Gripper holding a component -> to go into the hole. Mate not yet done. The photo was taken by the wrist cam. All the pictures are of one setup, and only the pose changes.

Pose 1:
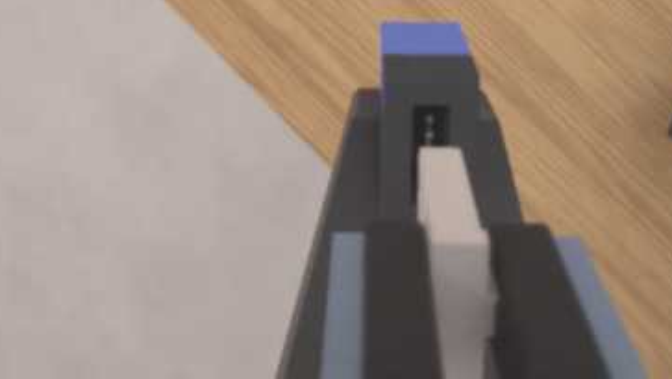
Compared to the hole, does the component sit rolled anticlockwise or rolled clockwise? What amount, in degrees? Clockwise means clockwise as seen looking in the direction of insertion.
0°
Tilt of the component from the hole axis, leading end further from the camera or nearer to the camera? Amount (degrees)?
0°

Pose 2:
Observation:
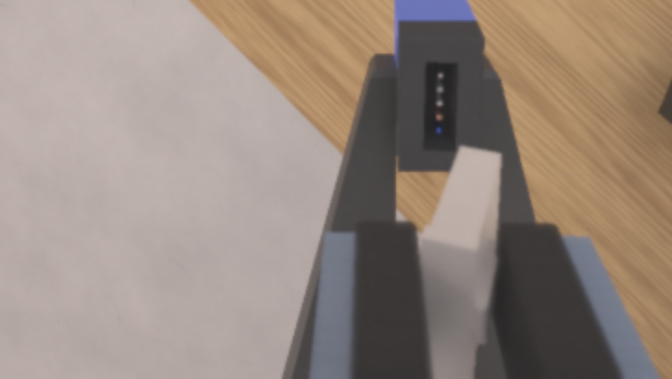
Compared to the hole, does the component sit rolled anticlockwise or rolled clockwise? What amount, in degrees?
0°
